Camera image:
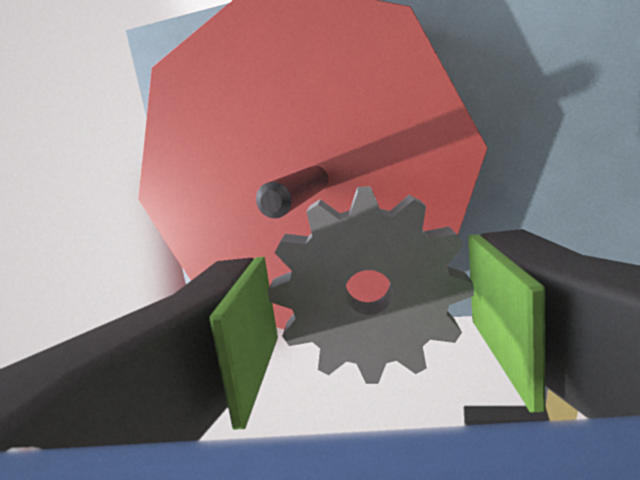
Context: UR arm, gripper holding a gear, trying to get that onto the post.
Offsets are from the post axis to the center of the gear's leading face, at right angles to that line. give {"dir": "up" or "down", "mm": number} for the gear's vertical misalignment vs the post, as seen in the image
{"dir": "down", "mm": 15.8}
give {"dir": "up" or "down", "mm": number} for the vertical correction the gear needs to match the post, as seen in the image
{"dir": "up", "mm": 15.8}
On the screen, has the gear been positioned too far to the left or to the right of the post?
It has been positioned too far to the right.
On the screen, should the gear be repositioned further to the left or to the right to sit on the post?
It should be repositioned further to the left.
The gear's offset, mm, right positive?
26.3 mm
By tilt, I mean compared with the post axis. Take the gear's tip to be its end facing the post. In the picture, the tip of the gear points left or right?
left
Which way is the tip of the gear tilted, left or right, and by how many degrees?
Left, 8 degrees
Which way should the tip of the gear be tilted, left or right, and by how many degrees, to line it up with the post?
Right, 8 degrees
